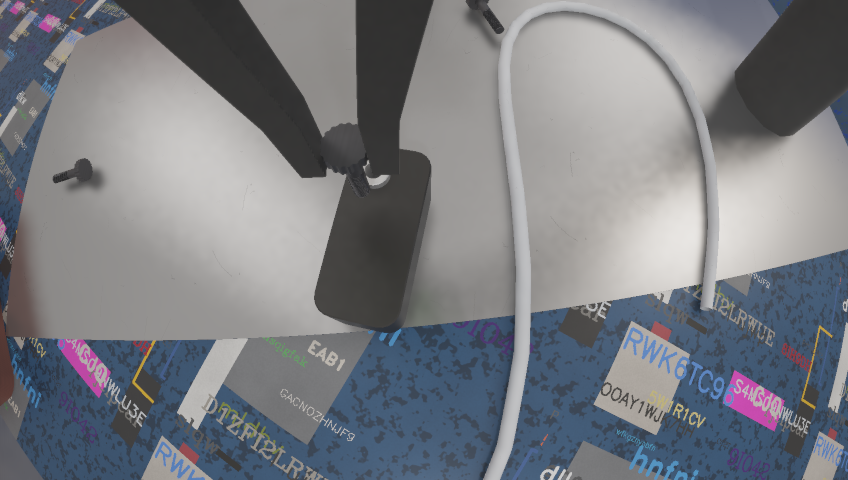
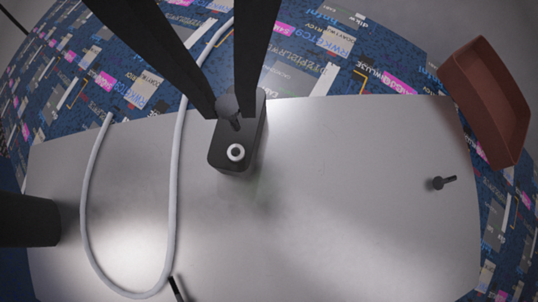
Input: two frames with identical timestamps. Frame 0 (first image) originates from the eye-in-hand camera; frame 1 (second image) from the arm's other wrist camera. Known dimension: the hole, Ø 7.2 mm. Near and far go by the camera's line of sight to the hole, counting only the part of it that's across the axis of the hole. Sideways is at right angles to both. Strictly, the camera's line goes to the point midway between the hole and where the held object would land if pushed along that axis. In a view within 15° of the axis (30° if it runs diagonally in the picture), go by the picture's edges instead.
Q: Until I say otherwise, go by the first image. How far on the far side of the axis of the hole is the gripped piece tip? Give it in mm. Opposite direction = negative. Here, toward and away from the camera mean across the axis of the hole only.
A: -12.0
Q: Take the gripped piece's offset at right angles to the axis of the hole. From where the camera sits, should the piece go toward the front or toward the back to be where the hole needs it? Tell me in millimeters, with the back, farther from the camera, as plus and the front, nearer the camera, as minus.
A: +12.0 mm
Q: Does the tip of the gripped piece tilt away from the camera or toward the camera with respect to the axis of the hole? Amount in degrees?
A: 1° away
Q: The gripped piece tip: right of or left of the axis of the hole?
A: left
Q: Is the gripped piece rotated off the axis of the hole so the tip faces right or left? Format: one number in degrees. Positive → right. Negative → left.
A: 0
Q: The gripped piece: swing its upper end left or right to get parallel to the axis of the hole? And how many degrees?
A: 0°
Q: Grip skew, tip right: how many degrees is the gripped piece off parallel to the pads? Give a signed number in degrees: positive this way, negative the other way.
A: 0
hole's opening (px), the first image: [373, 170]
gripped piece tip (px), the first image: [362, 190]
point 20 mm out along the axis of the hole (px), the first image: [366, 144]
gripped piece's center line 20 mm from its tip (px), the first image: [352, 164]
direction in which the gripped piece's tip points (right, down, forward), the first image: [0.01, 0.28, 0.96]
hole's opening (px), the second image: [235, 151]
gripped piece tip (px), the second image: [236, 127]
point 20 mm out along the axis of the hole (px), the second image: [230, 143]
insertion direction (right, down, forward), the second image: [0.01, 0.27, 0.96]
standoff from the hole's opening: 11.6 mm
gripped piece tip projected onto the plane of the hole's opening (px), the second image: [239, 133]
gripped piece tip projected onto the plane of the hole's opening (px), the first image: [366, 202]
